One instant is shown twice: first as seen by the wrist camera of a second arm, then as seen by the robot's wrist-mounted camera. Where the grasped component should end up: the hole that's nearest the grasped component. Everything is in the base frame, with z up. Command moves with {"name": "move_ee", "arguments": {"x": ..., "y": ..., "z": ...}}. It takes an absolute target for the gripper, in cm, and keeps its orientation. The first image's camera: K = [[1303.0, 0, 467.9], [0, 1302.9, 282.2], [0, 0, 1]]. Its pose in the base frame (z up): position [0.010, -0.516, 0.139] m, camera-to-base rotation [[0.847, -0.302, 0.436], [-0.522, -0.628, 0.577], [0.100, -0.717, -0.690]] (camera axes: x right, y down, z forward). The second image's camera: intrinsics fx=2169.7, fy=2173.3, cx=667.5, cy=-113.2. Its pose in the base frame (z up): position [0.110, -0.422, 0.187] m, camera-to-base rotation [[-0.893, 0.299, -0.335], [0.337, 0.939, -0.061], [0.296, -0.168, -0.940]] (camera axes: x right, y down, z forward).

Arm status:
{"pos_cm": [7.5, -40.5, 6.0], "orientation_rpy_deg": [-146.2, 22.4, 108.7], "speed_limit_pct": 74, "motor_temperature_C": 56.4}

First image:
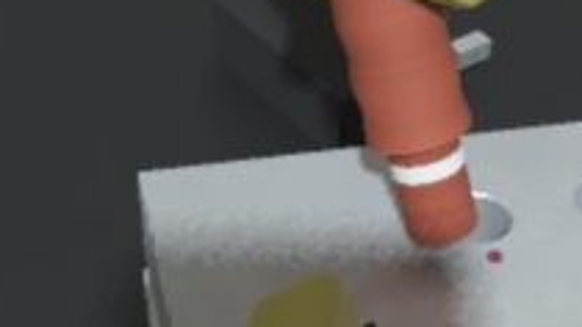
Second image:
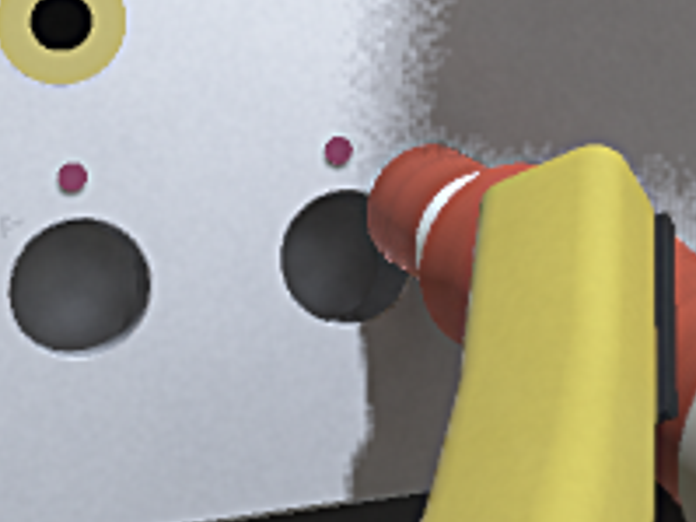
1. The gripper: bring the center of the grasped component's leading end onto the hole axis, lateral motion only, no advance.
{"name": "move_ee", "arguments": {"x": 8.1, "y": -40.3, "z": 6.0}}
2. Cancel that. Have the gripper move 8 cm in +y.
{"name": "move_ee", "arguments": {"x": 7.5, "y": -32.5, "z": 6.0}}
